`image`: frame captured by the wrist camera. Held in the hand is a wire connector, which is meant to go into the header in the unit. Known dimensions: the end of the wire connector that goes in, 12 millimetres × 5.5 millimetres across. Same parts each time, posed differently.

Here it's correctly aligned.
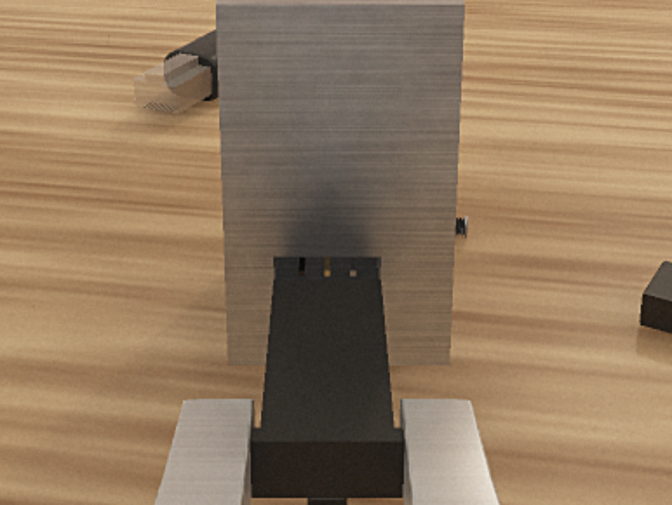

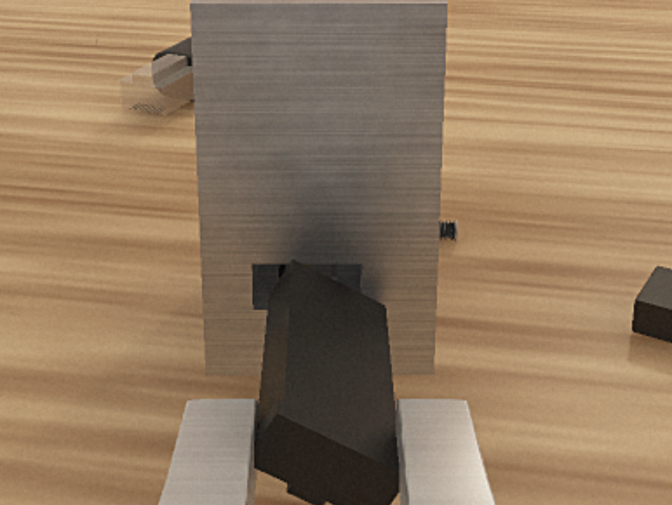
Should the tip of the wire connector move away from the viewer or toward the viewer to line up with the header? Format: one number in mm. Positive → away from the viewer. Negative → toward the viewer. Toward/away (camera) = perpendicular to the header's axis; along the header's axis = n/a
-1.1

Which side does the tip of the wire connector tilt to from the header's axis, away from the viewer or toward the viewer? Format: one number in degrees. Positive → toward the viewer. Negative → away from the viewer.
0

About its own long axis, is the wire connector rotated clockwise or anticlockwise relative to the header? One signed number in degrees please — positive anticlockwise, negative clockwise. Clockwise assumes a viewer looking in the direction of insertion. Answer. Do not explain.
-30

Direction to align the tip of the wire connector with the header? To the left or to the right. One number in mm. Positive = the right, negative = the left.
-2.3

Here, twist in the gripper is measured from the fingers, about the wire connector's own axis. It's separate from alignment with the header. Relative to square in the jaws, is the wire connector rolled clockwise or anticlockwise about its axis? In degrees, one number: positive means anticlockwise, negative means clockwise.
-30
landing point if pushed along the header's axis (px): (327, 296)
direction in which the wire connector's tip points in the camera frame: [0.00, -0.33, 0.94]

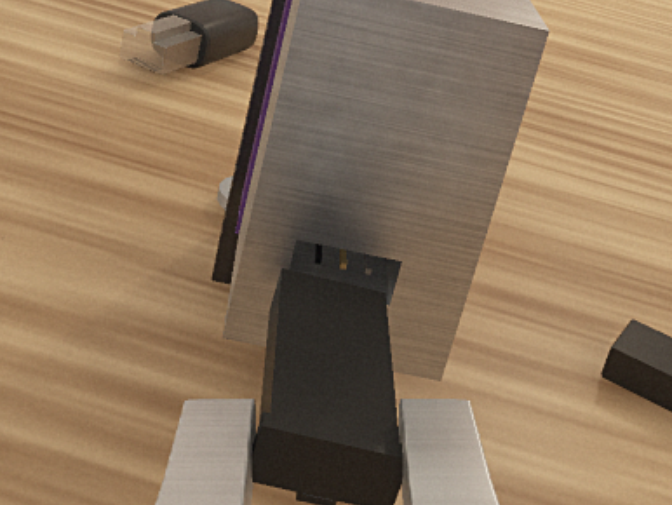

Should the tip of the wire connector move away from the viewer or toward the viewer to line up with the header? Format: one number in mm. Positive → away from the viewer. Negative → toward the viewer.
-1.5

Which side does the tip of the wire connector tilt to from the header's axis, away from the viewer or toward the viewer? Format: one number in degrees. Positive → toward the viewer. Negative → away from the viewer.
0

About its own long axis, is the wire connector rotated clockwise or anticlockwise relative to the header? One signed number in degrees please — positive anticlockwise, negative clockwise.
-2

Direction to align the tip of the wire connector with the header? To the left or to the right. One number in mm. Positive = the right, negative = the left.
+1.9

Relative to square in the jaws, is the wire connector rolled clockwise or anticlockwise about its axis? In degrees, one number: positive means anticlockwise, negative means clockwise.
-15
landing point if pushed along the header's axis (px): (327, 284)
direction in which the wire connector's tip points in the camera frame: [0.00, -0.33, 0.94]

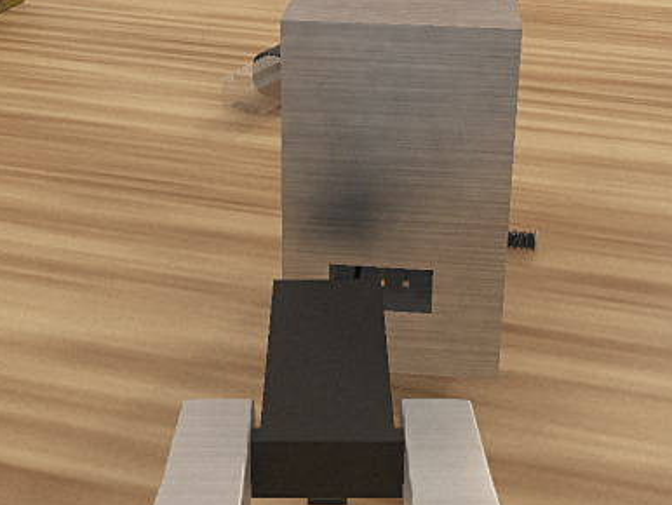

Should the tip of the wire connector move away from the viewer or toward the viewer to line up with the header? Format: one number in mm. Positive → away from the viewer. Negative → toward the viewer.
+2.4

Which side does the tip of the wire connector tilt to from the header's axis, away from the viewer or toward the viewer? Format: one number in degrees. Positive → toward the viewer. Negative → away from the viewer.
-1

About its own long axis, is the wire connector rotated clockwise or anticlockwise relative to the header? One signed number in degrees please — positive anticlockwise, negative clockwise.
0

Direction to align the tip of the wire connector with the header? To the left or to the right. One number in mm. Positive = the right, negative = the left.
+5.9

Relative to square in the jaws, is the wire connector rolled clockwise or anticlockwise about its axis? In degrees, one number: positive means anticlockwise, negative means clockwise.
0
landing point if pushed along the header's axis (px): (334, 263)
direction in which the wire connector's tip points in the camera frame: [0.00, -0.33, 0.94]

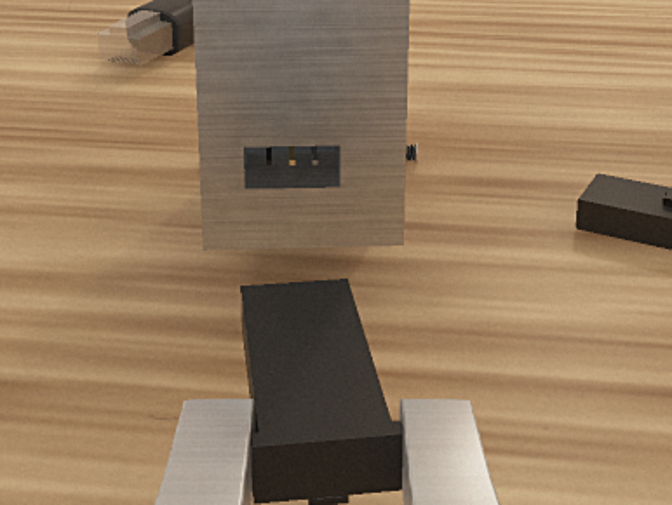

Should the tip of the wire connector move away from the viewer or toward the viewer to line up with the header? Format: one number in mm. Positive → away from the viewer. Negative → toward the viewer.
-6.9

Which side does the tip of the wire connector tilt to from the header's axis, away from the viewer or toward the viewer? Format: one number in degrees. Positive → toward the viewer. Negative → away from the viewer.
0

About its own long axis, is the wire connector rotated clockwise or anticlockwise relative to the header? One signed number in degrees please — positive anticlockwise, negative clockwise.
0

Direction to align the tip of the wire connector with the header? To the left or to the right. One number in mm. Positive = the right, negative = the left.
+0.5

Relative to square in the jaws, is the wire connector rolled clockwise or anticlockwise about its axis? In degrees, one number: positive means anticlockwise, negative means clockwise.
0
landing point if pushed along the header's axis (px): (290, 215)
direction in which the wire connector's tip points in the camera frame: [-0.14, -0.32, 0.94]

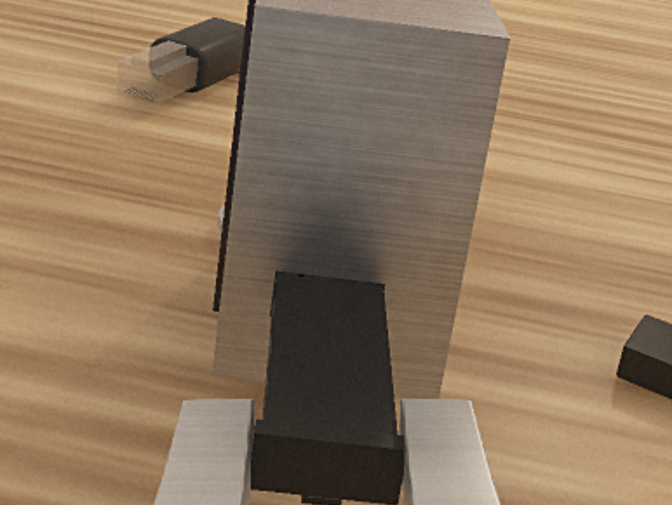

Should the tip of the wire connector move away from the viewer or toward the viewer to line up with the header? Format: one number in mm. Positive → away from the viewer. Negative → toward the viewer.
+0.1

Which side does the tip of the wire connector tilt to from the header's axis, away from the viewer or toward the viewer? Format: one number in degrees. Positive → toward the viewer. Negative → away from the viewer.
0

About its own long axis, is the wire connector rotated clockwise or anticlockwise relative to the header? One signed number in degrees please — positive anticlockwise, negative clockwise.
0

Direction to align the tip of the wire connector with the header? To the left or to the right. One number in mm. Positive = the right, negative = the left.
0.0

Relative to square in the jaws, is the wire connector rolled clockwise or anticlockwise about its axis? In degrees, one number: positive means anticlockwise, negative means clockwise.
-8
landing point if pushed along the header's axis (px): (327, 299)
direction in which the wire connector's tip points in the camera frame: [0.00, -0.33, 0.94]

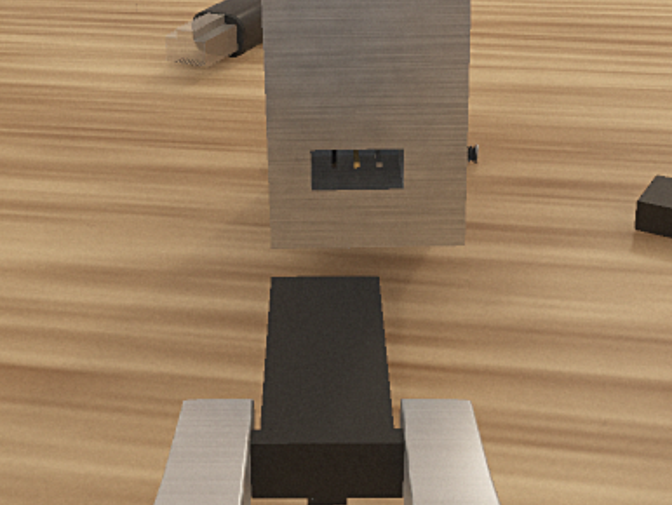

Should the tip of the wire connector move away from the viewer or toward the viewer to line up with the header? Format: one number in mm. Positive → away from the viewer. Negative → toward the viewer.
-3.5

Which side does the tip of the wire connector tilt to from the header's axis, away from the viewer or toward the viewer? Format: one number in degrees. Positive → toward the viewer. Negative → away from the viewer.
+1

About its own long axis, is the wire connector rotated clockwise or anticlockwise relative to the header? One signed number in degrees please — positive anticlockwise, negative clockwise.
-1

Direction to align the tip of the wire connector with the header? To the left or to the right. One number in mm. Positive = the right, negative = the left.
+4.3

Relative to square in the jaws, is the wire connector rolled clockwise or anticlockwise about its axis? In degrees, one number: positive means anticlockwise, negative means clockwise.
0
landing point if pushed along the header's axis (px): (325, 194)
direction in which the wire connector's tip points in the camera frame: [-0.01, -0.35, 0.94]

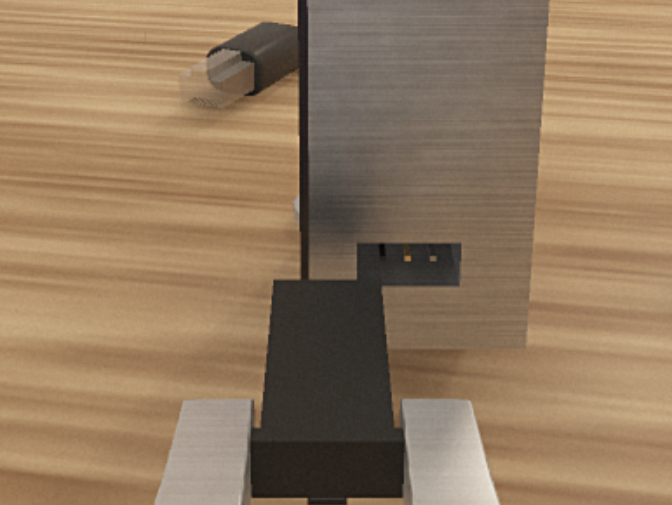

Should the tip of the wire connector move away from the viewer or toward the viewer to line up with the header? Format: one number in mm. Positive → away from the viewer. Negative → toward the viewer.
+0.9

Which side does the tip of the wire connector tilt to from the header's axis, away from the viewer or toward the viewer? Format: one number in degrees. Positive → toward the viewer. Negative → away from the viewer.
0

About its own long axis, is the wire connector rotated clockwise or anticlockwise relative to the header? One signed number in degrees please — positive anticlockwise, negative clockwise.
0

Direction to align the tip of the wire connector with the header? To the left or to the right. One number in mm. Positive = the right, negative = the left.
+9.7

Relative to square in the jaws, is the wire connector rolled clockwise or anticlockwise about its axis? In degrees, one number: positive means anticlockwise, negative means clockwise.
0
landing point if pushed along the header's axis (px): (327, 263)
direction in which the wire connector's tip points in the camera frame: [0.00, -0.33, 0.94]
